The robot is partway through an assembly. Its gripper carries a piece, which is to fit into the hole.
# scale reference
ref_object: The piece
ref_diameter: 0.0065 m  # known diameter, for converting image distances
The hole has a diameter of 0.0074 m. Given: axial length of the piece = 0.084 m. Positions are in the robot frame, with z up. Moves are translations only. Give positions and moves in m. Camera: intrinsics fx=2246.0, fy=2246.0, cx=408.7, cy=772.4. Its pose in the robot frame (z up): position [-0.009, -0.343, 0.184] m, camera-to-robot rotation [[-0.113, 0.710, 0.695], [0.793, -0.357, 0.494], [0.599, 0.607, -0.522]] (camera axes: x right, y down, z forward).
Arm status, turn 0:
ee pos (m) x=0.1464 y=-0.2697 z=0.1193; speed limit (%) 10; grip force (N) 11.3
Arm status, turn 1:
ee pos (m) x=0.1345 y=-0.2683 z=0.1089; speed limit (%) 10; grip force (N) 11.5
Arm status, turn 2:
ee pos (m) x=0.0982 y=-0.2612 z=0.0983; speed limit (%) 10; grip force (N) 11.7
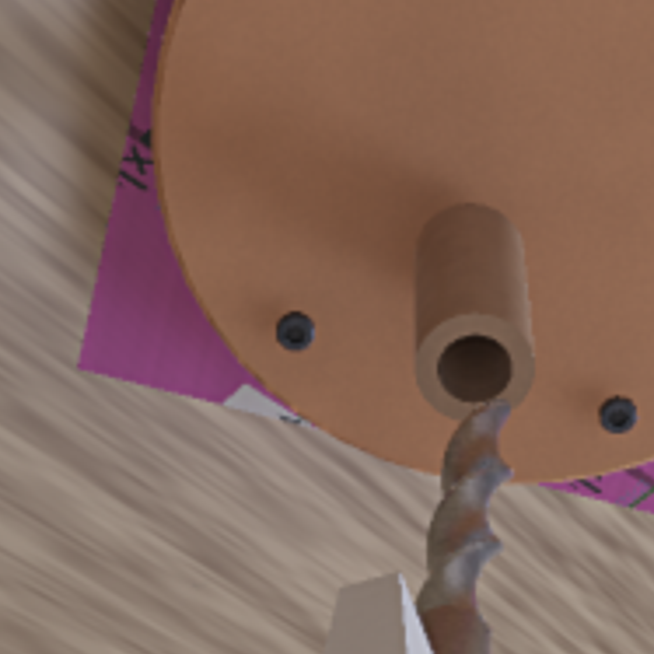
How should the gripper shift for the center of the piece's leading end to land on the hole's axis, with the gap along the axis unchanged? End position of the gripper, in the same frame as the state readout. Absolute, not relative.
x=0.0974 y=-0.2618 z=0.0977
